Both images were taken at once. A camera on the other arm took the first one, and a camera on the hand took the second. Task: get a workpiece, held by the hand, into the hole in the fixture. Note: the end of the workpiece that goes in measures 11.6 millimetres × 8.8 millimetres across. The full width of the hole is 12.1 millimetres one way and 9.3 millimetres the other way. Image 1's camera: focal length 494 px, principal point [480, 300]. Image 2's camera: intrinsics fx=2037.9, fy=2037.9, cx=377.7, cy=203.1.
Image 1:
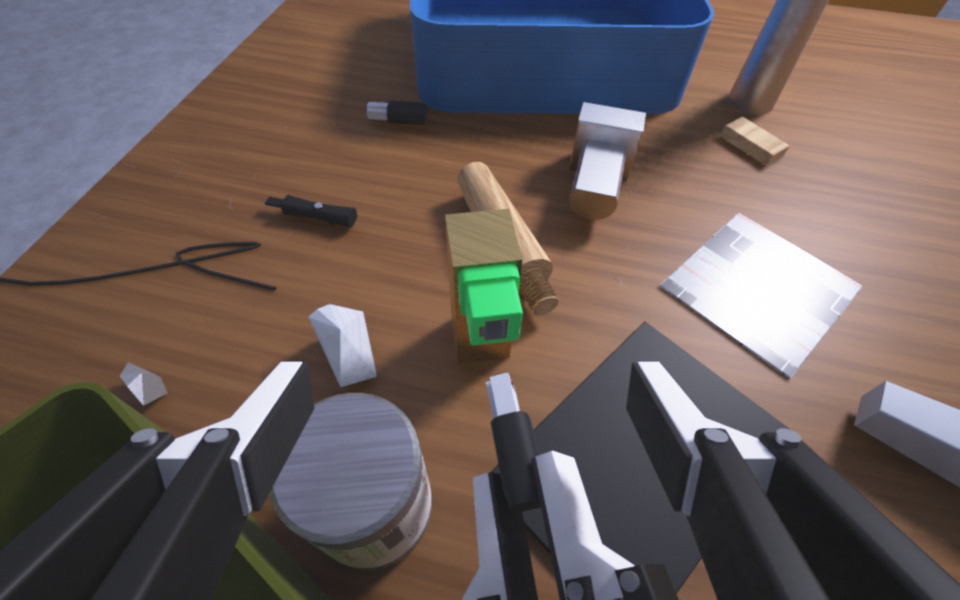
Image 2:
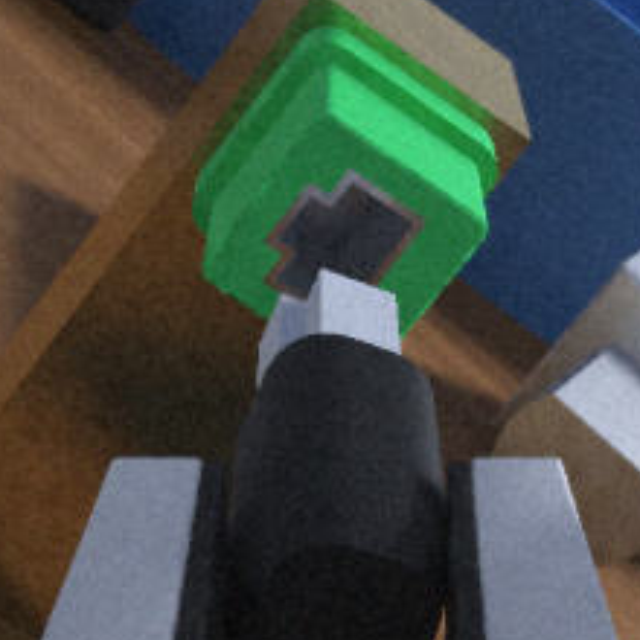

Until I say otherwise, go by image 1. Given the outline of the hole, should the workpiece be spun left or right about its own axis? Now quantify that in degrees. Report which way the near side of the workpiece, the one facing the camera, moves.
right, 14 deg
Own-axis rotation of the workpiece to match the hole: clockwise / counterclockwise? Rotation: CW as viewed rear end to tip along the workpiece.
clockwise
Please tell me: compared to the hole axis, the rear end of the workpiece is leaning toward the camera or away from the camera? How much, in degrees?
away, 1 deg
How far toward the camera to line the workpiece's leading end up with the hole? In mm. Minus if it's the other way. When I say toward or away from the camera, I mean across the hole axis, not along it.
-0.4
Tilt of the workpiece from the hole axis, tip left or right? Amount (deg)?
left, 1 deg
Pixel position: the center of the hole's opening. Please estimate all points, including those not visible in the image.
[496, 330]
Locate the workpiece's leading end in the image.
[502, 380]
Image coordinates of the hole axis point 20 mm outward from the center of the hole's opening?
[505, 376]
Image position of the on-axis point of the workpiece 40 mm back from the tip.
[526, 495]
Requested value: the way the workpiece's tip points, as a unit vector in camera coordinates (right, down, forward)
[-0.17, -0.81, 0.56]
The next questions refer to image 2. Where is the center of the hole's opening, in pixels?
[344, 251]
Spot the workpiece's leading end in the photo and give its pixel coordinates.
[332, 339]
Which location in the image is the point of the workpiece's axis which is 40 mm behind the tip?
[337, 612]
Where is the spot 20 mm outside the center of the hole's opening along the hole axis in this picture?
[344, 341]
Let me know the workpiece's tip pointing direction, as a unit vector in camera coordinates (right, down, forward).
[-0.03, -0.38, 0.92]
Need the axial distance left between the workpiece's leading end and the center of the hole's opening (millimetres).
21.7 mm
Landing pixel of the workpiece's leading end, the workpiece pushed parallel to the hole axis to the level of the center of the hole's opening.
[333, 241]
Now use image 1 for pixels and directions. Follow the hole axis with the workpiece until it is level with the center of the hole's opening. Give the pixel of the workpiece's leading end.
[492, 330]
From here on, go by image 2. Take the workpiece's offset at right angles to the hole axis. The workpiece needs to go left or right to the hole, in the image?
Right
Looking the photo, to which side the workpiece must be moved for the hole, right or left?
Right
